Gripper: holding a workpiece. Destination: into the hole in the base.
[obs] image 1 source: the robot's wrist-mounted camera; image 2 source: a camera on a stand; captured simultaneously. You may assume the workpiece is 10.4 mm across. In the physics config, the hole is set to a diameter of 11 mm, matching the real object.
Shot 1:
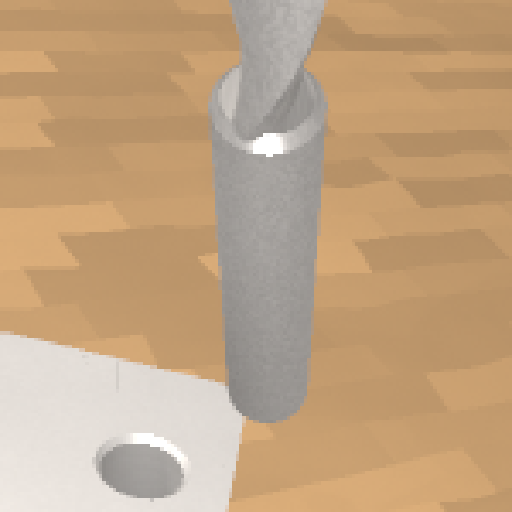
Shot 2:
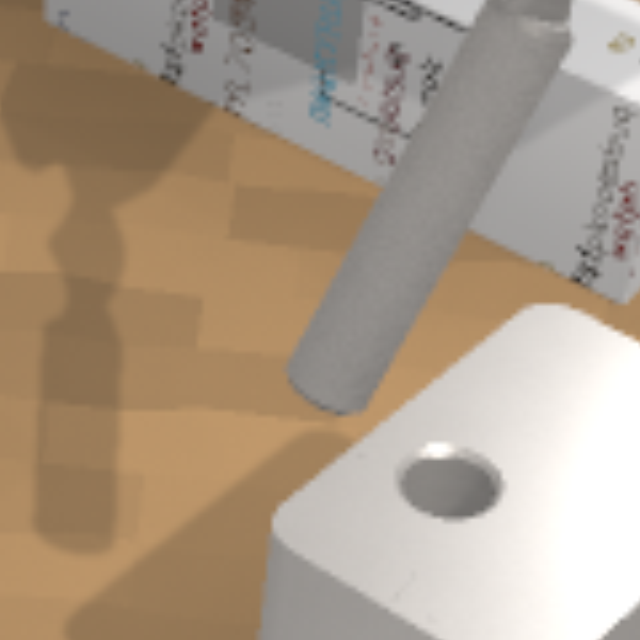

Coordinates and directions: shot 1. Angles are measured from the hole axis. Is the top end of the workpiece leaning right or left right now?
Left
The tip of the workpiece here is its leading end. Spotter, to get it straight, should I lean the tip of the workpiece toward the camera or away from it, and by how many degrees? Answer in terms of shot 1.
Toward the camera, 24.7°
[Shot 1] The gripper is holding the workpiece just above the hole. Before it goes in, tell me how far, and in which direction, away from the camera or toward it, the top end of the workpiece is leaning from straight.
24.7 degrees, toward the camera
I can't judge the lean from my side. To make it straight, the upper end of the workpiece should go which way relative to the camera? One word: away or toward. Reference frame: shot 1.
away
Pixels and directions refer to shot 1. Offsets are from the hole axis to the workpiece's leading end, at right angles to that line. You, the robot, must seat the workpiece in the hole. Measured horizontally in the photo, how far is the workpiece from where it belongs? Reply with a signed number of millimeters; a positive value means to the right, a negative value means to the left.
+13.9 mm
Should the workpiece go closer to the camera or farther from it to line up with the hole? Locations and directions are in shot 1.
Closer
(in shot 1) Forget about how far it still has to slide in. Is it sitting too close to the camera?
No
